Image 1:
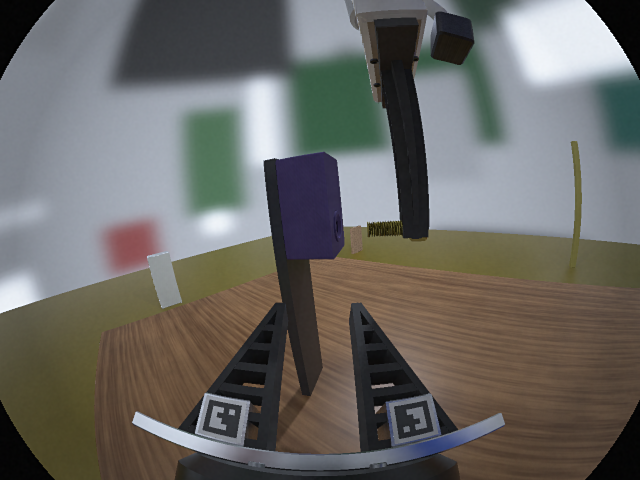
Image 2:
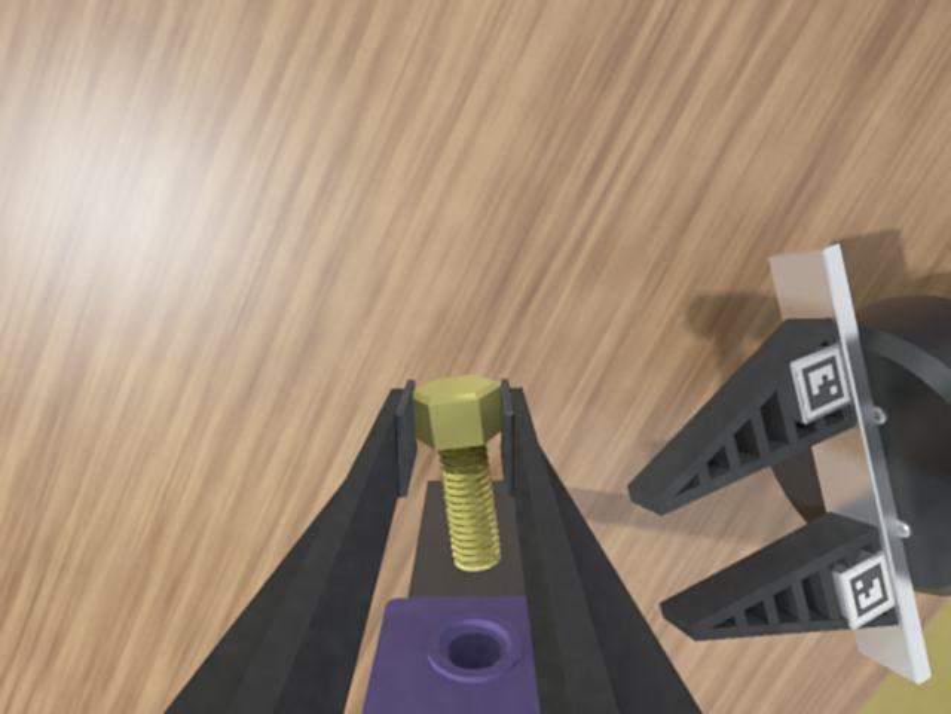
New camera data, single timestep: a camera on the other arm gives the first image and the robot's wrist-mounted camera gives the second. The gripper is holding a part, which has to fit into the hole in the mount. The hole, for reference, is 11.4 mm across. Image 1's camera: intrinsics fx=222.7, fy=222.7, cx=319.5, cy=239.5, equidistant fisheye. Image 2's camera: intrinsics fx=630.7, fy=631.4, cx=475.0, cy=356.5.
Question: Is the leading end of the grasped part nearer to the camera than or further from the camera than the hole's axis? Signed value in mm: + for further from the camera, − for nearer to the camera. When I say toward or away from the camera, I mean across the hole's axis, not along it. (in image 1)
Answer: 0
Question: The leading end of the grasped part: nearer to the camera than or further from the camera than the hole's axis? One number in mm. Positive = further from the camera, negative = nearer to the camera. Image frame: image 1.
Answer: 0
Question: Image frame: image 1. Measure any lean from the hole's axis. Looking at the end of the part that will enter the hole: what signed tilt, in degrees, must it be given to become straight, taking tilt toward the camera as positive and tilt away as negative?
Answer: -7°
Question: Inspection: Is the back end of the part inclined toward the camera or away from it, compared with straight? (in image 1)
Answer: The back end is inclined 7° away from the camera.
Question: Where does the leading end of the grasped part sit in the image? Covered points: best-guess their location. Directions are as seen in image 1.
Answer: [367, 229]
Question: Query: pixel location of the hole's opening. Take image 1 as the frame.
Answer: [338, 226]
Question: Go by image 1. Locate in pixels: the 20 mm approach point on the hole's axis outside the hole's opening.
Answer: [370, 224]
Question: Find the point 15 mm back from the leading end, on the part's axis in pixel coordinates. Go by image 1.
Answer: [391, 228]
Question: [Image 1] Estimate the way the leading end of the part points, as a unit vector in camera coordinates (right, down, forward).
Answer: [-0.98, 0.04, 0.18]
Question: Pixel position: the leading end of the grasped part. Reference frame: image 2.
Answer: [477, 558]
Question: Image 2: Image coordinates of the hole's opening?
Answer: [474, 642]
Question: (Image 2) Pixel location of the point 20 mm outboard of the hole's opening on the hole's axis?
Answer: [473, 557]
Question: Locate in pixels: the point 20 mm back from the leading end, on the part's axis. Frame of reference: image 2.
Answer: [465, 467]
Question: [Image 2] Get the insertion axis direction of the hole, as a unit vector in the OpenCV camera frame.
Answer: [0.01, 0.97, 0.25]
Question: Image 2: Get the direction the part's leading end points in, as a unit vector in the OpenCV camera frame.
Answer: [0.12, 0.97, 0.22]
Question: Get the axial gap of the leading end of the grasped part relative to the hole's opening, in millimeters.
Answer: 18 mm
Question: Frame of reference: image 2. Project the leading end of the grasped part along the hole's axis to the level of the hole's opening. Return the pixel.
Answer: [478, 633]
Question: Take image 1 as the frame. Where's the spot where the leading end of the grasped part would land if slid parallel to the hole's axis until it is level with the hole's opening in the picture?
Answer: [339, 230]
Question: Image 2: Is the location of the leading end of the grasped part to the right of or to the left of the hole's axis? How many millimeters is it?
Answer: Right, 1 mm
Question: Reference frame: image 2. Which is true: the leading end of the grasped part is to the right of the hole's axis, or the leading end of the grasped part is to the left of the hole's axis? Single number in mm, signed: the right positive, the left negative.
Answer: 1
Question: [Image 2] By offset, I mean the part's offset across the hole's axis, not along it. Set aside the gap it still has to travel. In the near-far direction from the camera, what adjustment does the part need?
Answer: Move it nearer the camera.
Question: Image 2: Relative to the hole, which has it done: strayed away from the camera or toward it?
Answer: away
